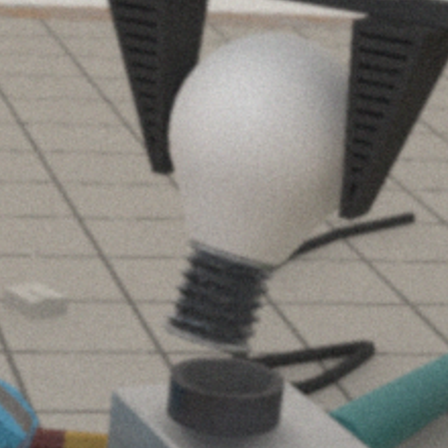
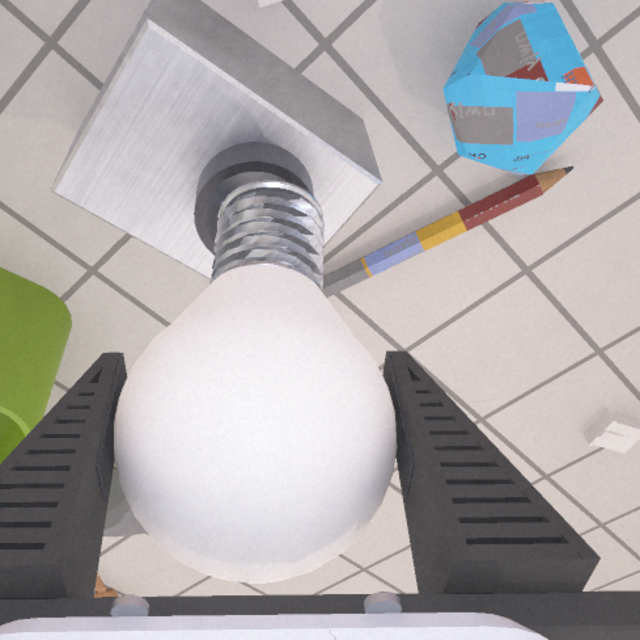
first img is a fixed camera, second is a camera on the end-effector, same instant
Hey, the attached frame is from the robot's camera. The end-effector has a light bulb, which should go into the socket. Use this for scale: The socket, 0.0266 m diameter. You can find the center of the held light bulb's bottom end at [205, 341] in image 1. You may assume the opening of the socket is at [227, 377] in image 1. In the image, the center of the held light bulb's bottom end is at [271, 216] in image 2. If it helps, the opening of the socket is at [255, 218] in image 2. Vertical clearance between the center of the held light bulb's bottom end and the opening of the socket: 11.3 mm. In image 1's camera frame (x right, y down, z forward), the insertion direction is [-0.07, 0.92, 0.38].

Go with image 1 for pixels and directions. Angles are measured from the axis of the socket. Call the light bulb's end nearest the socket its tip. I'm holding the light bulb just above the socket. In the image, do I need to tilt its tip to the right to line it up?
Yes
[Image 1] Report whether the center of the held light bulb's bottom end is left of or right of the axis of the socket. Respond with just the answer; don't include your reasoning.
left
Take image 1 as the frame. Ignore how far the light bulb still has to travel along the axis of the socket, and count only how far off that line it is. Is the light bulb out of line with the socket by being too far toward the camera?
Yes
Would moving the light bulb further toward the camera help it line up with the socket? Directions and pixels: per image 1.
No
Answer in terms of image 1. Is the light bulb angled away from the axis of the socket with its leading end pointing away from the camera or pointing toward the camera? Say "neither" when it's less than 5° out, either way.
toward
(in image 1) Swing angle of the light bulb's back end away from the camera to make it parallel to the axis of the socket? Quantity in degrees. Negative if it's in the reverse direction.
-12
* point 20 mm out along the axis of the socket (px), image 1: [234, 308]
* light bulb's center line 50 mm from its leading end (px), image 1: [261, 164]
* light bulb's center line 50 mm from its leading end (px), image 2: [258, 398]
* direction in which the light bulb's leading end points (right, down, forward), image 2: [0.06, -0.83, 0.56]
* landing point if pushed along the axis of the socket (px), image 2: [270, 194]
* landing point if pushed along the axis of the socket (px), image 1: [201, 379]
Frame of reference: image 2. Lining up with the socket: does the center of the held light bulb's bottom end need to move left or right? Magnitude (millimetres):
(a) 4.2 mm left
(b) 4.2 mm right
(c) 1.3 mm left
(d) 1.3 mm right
a
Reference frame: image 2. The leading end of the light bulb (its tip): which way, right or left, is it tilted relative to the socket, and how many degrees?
Right, 5°
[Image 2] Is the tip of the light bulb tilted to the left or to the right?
The tip is tilted to the right.
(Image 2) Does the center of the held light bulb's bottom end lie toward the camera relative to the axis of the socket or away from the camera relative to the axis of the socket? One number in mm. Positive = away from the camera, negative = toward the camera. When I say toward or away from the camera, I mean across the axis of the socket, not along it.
-6.9
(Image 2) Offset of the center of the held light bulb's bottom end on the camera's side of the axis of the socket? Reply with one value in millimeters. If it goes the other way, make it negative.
+6.9
